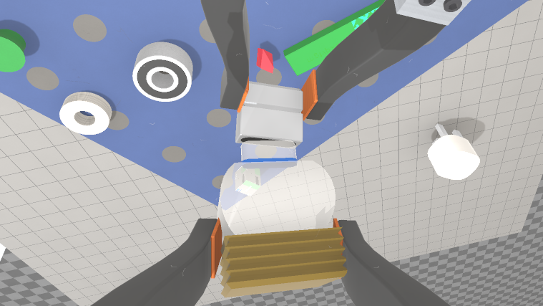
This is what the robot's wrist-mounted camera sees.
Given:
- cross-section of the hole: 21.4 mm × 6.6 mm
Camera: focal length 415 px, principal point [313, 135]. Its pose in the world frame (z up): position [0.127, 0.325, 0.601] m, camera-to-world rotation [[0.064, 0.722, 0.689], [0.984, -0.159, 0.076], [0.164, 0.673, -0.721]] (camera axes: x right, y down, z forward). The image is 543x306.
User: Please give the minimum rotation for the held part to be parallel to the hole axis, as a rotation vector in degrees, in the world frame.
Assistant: [6, 5, -2]
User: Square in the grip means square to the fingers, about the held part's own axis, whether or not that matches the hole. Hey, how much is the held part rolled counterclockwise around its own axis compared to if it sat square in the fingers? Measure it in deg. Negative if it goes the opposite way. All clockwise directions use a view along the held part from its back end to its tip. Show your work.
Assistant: Across its tip, its midline runs from [242, 143] to [293, 143]
Square in the fingers, that would run from [242, 145] to [293, 141]
So it's rolled about 9° clockwise
Final answer: -9
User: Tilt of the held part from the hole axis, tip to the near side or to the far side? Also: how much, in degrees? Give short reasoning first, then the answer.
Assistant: If it were straight, the held part would be seen about 72° from end-on
It's seen about 67° from end-on
Its back end leans 72 - 67 = 5° to the near side, so its tip points to the far side
Final answer: Far side, 5°
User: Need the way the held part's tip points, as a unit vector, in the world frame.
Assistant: [-0.39, 0.05, -0.92]
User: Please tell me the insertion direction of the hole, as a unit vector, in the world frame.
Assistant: [-0.46, 0.17, -0.87]
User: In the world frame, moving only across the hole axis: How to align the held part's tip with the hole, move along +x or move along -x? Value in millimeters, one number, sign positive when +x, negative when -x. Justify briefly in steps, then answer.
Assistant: Move right ≈ 0.3 mm, along [0.16, 0.98, 0.11]
Move to the far side ≈ 8.2 mm, along [0.87, -0.09, -0.48]
x: 0.3 × 0.16 + 8.2 × 0.87 = 7.2 mm
Final answer: +7.2
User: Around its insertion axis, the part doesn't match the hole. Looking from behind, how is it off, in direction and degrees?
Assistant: Counter-clockwise by 6°
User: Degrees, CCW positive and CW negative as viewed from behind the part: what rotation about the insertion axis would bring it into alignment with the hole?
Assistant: -6°
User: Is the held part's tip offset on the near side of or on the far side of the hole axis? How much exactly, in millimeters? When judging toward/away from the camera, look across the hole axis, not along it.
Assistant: Near side, 8.2 mm
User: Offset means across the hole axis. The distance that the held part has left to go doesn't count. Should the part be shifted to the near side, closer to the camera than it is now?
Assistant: No
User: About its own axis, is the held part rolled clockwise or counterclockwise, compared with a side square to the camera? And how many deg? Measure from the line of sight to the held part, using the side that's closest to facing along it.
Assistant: Clockwise, 10°
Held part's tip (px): [268, 143]
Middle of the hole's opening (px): [268, 142]
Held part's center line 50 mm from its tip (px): [280, 281]
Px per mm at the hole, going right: 2.5
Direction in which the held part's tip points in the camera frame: [-0.12, -0.91, 0.40]
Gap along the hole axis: 3.1 mm
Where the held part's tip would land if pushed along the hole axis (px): [268, 135]
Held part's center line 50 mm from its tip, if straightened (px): [263, 283]
